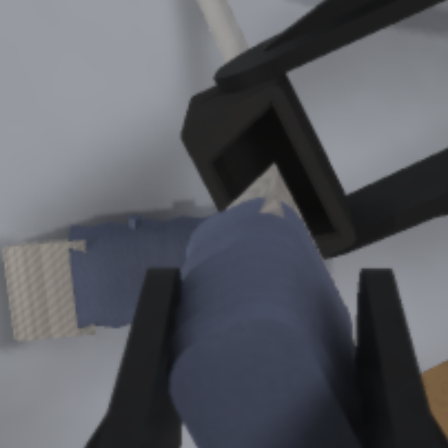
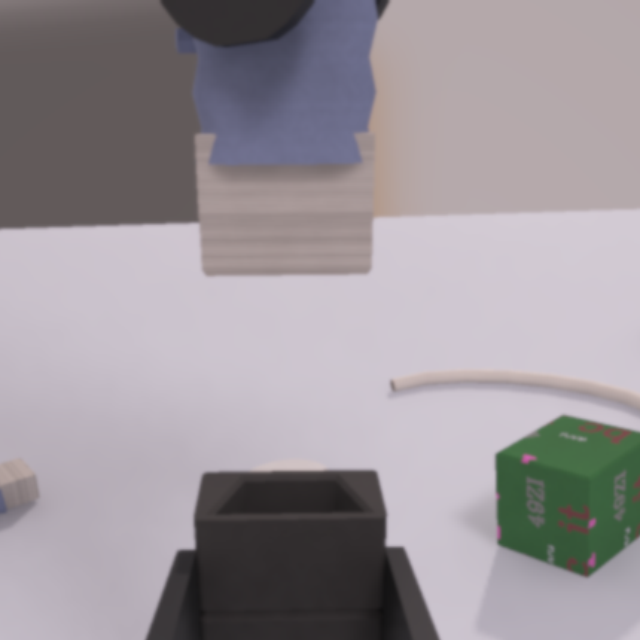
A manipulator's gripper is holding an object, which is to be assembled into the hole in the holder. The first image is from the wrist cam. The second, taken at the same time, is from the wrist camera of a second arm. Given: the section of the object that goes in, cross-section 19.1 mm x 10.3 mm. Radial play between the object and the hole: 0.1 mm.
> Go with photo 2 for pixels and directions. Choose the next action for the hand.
It's lined up and straight, so guide it straight in.
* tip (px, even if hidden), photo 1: (270, 256)
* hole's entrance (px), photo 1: (268, 187)
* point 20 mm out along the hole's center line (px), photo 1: (269, 232)
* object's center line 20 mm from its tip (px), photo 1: (270, 321)
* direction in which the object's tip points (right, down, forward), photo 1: [-0.03, -0.23, 0.97]
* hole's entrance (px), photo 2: (290, 493)
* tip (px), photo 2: (286, 267)
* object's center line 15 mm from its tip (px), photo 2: (285, 131)
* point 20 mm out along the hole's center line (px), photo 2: (288, 344)
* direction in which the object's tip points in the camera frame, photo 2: [0.01, 0.92, 0.38]
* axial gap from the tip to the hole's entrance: 29 mm
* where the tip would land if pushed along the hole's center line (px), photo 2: (290, 493)
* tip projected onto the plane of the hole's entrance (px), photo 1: (269, 187)
